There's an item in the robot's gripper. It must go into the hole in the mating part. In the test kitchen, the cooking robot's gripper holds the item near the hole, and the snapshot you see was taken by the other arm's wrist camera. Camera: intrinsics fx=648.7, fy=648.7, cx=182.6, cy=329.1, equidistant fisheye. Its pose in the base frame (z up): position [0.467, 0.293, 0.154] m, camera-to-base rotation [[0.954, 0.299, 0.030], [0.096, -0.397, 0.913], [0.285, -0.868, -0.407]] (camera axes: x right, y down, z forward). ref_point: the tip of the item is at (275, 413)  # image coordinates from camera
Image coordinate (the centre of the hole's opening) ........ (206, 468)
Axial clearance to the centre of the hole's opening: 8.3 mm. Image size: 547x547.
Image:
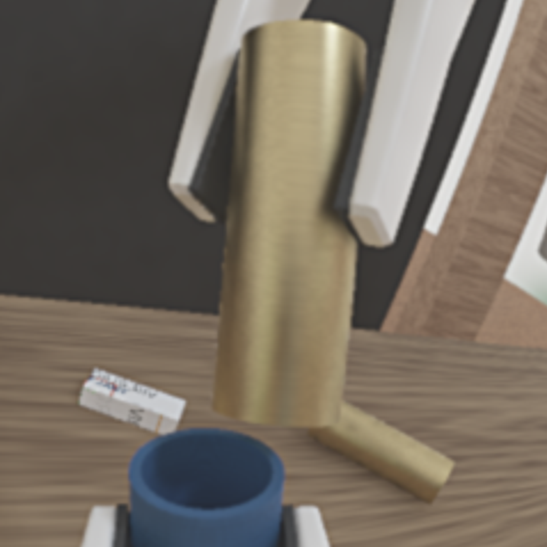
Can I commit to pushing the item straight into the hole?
No. Swing the item's rear end 2 degrees left and 20 degrees towards the camera, pivoting on its tip. Shift the item 11.7 mm left and 6.6 mm towards the camera. Then push it straight in.
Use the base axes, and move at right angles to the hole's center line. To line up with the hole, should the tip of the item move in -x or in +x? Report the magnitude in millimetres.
-x, 11.3 mm
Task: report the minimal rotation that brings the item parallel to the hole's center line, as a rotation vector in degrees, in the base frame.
[19, -3, 6]
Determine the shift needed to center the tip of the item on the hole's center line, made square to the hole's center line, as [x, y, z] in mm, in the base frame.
[-11.3, -6.5, -3.3]
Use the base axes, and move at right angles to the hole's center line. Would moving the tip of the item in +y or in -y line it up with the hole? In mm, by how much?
-y, 6.5 mm
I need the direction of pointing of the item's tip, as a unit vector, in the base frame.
[0.22, -0.35, -0.91]
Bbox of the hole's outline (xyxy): [140, 433, 272, 509]
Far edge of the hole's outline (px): (211, 433)
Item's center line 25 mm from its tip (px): (288, 273)
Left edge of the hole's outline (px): (141, 464)
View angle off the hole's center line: 55 degrees
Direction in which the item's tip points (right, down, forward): [-0.08, 0.99, 0.06]
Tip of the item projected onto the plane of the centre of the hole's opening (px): (272, 451)
